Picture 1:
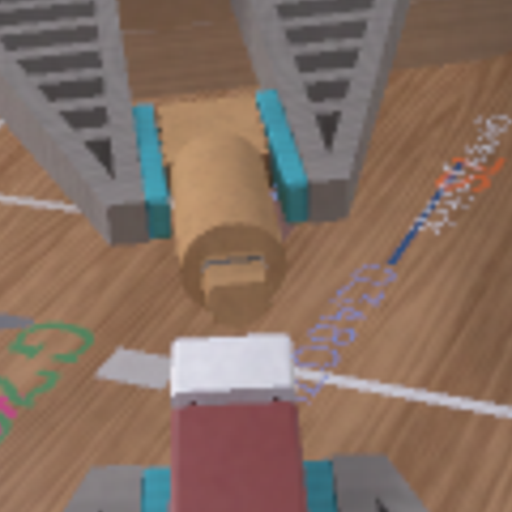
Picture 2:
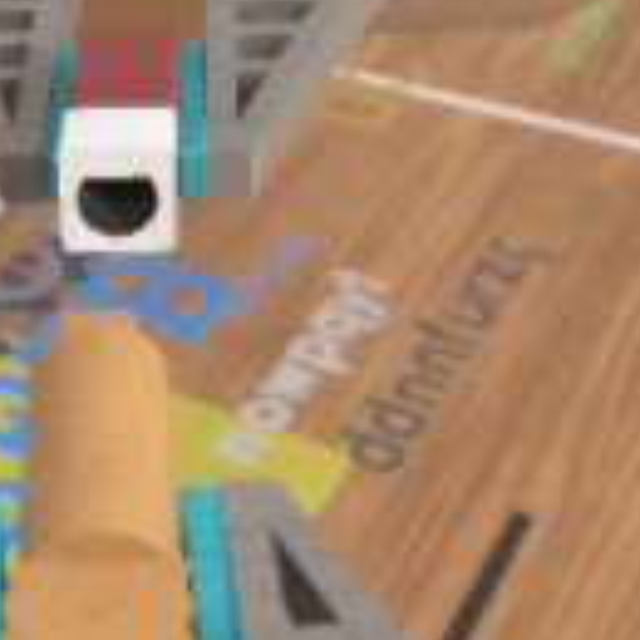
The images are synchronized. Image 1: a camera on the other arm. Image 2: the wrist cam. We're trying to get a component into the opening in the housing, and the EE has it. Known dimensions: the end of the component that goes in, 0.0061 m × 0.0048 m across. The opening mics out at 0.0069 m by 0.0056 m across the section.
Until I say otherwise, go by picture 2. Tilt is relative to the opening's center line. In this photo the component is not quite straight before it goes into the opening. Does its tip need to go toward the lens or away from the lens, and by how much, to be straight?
Away from the lens, 3°
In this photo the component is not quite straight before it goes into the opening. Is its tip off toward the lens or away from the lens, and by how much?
Toward the lens, 3°
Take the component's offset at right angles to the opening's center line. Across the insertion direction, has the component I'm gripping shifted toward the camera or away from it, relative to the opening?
It has shifted away from the camera.
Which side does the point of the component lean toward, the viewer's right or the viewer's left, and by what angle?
The viewer's left, 4°
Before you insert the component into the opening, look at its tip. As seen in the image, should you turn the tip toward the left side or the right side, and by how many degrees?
The right side, 4 degrees
